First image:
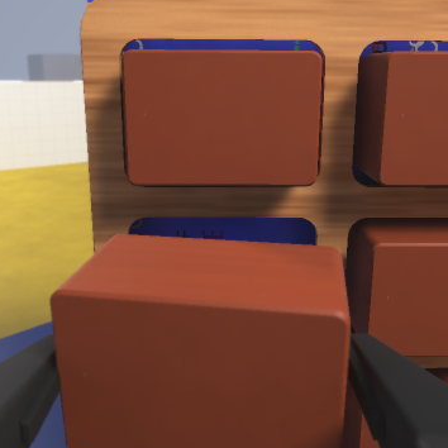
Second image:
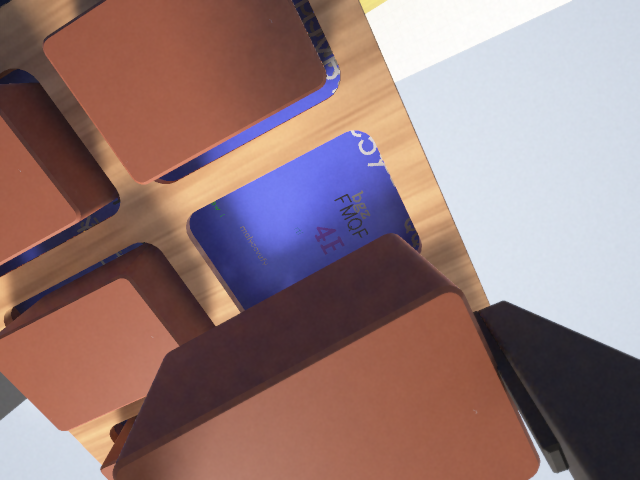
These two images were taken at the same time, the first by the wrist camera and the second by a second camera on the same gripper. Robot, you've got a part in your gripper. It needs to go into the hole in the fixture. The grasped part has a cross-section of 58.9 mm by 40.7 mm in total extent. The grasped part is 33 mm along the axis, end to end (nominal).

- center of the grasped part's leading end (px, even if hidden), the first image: [222, 311]
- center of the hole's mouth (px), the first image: [222, 282]
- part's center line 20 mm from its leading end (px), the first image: [207, 356]
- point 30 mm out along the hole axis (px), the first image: [221, 322]
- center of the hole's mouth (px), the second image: [305, 238]
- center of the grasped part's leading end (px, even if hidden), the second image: [320, 362]
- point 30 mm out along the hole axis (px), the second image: [299, 281]
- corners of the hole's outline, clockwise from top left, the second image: [177, 220], [365, 121], [428, 256], [255, 334]
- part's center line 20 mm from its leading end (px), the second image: [331, 420]
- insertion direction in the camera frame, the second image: [0.00, -0.38, 0.93]
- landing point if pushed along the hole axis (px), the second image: [322, 270]
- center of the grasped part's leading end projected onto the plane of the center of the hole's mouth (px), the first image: [223, 248]

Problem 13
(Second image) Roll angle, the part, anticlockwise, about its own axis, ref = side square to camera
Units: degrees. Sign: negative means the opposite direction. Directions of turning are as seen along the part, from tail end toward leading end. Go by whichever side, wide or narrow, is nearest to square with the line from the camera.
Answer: +18

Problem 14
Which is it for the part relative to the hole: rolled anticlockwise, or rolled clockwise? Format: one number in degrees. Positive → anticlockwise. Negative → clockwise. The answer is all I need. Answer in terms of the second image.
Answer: 0

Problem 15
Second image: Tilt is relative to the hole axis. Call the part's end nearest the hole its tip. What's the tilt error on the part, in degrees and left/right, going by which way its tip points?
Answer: 7° left

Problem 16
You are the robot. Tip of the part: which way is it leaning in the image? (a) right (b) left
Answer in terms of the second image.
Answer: b

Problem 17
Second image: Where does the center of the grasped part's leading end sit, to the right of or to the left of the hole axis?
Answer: right

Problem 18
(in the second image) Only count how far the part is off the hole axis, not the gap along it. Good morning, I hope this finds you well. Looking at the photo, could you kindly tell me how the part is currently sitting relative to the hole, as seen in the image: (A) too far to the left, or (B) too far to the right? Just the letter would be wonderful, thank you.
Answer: B

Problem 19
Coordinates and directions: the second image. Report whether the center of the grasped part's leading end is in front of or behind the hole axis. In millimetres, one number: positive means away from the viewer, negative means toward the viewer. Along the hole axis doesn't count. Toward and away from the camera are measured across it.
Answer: +11.1

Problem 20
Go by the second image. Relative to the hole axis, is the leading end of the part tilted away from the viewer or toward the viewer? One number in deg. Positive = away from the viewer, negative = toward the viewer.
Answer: +7

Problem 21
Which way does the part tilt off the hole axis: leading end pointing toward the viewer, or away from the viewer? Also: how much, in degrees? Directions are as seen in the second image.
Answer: 7° away

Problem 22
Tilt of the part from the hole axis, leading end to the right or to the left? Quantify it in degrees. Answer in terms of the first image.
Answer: 9° right

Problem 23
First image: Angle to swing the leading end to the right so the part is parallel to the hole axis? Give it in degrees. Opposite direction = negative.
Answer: -9

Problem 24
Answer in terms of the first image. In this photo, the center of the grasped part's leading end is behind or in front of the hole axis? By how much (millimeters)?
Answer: 12.8 mm in front
